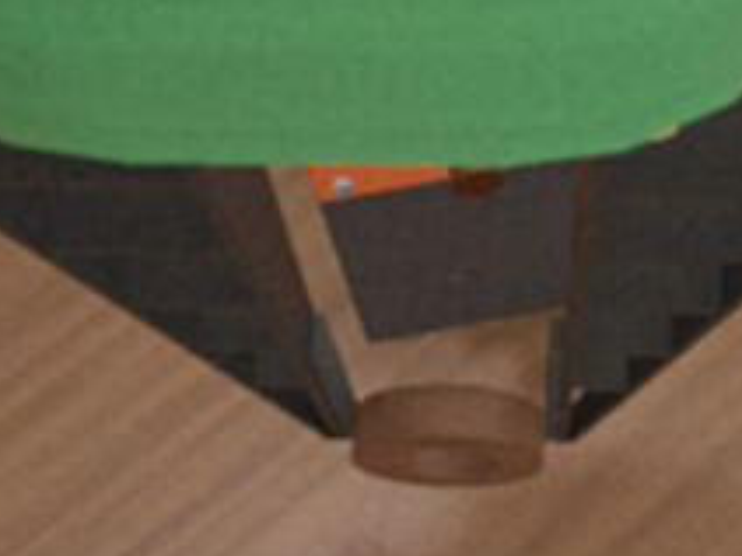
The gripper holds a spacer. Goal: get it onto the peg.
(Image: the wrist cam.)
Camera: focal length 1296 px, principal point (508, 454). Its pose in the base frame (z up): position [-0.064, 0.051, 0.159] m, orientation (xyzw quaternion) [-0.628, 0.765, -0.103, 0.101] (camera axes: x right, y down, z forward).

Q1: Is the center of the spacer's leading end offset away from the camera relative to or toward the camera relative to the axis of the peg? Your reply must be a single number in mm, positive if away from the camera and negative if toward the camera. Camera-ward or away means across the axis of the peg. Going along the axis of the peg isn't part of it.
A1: 7.0

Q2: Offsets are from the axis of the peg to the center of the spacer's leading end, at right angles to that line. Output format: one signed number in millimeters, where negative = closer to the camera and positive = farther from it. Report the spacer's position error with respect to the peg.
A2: 7.0

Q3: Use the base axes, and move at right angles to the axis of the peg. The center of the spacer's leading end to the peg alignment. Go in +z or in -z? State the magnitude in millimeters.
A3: 7.2 mm +z

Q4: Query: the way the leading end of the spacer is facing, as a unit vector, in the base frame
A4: [0.98, -0.20, 0.01]

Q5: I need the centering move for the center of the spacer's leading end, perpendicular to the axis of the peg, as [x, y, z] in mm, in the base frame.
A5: [0.0, -10.9, 7.2]

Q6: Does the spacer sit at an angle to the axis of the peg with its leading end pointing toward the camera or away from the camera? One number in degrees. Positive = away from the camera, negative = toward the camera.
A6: 0

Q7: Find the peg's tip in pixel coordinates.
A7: (478, 184)

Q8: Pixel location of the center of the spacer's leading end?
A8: (449, 414)

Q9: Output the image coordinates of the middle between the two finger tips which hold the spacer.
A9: (451, 426)

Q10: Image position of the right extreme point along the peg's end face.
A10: (504, 179)

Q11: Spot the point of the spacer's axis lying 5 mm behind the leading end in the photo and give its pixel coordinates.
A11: (448, 446)

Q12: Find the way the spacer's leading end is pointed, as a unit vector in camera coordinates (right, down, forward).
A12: [0.01, -0.96, 0.28]

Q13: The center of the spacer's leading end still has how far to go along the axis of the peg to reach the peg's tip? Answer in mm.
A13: 32.4 mm

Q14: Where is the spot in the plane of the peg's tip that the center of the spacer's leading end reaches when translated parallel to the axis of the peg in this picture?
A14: (412, 220)
